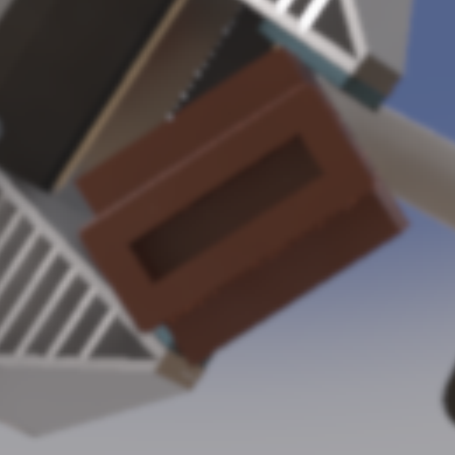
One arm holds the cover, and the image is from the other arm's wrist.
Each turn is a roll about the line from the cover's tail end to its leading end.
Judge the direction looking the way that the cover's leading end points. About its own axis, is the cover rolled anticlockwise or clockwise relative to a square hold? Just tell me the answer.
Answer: Anticlockwise
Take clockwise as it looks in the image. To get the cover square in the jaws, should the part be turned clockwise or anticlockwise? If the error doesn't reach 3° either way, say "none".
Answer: Anticlockwise
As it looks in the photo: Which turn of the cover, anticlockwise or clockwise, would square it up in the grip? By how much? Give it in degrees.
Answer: Anticlockwise, 23°
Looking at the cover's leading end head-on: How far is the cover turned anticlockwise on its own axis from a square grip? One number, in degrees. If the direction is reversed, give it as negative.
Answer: -23
